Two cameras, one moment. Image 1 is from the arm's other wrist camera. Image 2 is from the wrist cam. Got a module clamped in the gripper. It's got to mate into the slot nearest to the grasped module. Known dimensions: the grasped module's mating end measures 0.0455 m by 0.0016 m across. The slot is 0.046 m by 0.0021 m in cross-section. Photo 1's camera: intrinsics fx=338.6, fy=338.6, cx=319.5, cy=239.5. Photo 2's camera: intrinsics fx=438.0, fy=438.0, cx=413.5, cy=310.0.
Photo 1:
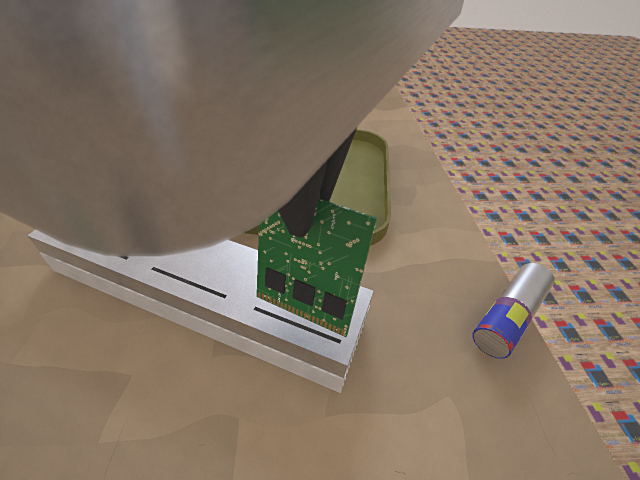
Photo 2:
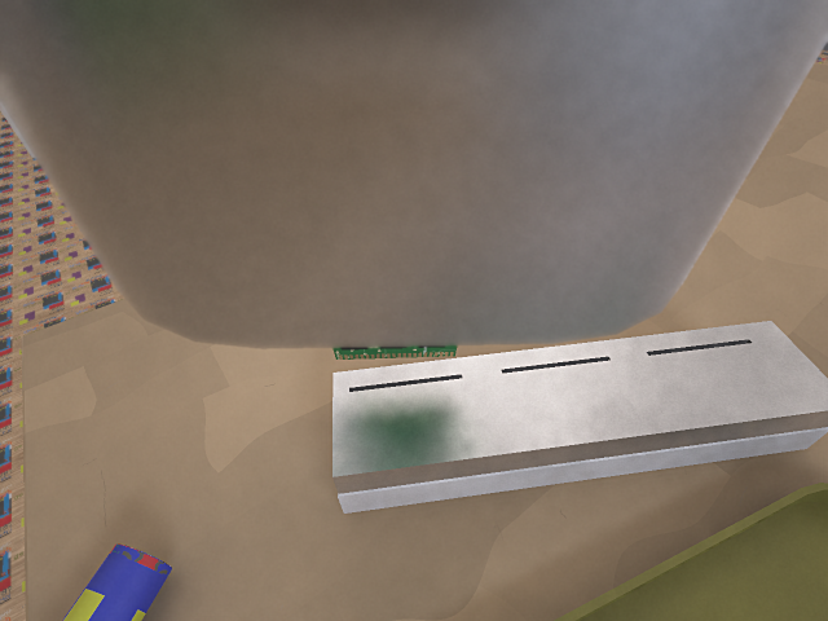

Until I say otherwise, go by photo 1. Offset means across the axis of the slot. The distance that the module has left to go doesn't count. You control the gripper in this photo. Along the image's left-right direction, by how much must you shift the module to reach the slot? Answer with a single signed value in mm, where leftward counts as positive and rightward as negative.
+2 mm
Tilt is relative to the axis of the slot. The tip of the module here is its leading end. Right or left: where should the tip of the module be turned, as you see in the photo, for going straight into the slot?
right
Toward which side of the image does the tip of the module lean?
Left
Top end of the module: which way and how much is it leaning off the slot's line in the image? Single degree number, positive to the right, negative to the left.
4°
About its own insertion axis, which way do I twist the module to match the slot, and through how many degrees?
Counterclockwise, through 5 degrees.
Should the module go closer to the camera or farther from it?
Farther
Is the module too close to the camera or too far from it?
Too close
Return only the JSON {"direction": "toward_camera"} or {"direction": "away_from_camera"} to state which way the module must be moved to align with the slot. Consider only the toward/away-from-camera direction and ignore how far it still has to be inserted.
{"direction": "away_from_camera"}
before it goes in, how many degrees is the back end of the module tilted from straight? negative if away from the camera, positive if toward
-12°
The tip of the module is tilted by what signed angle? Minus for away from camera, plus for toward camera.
+12°
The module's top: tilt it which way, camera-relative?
Toward the camera.
